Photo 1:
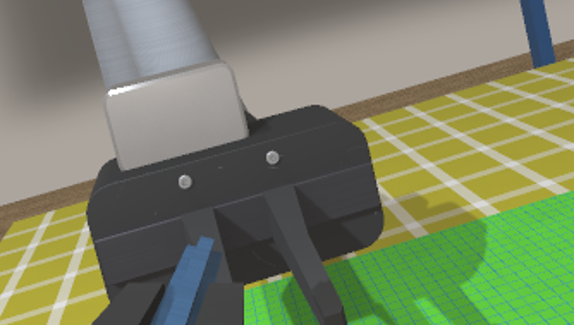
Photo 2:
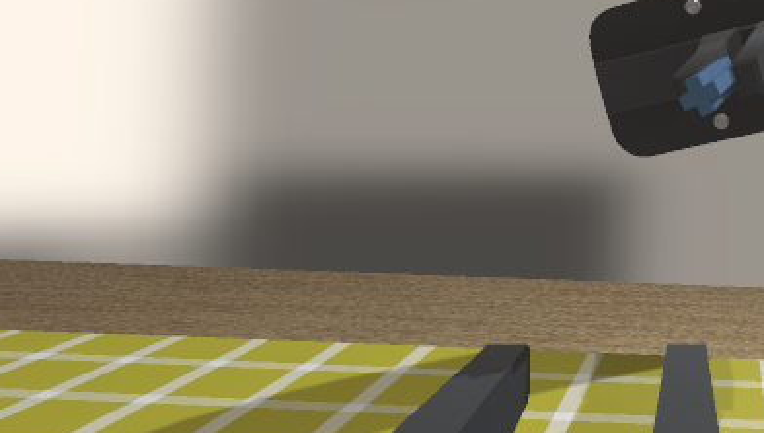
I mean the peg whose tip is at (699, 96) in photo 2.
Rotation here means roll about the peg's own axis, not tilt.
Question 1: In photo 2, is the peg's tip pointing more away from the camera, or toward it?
toward

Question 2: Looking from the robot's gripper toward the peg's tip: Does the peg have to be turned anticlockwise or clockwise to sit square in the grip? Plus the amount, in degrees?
anticlockwise, 13°

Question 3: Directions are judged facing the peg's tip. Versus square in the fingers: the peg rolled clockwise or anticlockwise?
anticlockwise

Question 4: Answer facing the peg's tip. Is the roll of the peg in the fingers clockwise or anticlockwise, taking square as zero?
anticlockwise
